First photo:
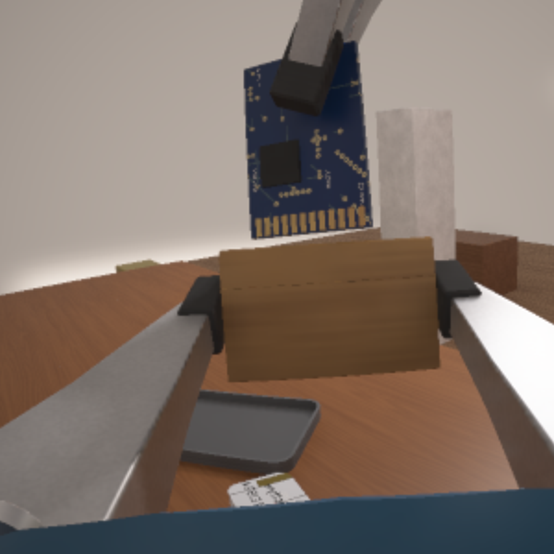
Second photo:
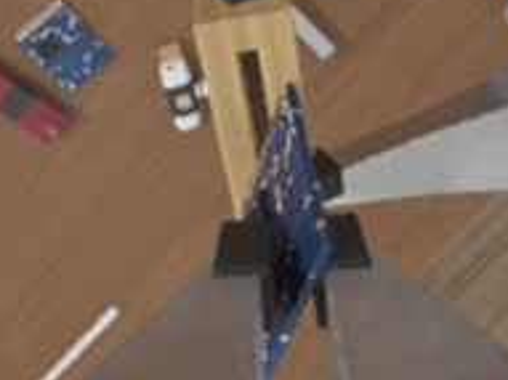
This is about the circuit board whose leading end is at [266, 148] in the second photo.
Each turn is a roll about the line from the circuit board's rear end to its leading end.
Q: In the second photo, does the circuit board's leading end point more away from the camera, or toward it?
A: Away
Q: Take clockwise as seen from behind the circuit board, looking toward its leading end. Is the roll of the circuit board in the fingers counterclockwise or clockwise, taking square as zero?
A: Clockwise
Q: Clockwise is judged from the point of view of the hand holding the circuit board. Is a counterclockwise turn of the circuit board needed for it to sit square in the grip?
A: Yes
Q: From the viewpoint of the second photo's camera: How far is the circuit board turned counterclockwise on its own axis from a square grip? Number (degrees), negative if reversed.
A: -20.2
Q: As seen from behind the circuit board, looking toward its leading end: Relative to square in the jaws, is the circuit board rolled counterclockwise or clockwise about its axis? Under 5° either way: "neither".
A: Clockwise
